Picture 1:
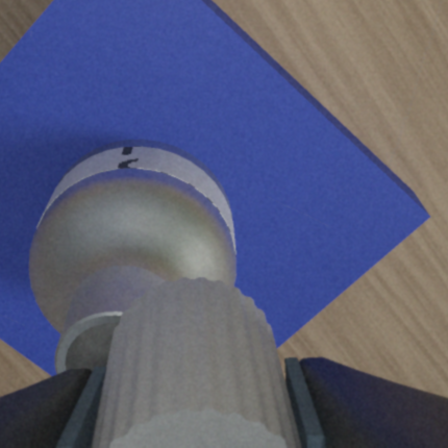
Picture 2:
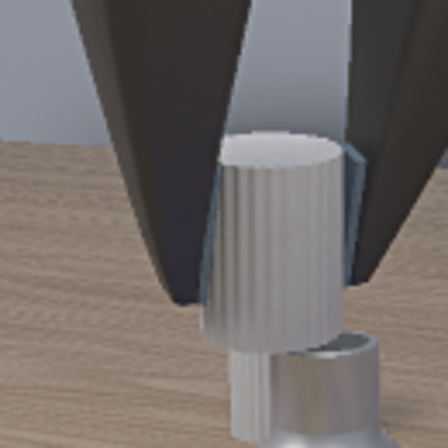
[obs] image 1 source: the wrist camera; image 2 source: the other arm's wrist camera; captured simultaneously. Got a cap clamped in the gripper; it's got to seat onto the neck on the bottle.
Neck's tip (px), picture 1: (115, 365)
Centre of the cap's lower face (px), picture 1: (193, 353)
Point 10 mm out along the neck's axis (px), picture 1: (106, 418)
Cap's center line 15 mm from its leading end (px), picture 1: (195, 425)
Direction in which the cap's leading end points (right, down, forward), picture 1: [-0.03, -0.23, 0.97]
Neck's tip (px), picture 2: (325, 341)
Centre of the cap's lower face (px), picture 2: (271, 329)
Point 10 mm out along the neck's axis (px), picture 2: (324, 277)
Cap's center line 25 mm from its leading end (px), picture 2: (270, 167)
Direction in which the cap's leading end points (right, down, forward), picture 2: [-0.03, 0.98, 0.22]
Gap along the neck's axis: 0.0041 m
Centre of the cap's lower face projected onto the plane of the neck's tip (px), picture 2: (271, 356)
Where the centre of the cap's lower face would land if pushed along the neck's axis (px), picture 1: (193, 334)
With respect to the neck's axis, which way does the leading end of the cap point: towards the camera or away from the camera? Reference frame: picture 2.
Away
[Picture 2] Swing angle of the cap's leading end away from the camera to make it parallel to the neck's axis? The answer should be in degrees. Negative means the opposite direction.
-7
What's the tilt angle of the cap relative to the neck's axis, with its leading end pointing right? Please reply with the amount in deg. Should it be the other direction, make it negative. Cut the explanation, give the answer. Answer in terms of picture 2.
-1
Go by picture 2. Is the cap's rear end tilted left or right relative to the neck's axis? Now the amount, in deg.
Right, 1°
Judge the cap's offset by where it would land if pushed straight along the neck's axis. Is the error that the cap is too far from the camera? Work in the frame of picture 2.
No
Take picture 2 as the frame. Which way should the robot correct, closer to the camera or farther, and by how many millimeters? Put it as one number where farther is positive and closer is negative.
+8.5 mm
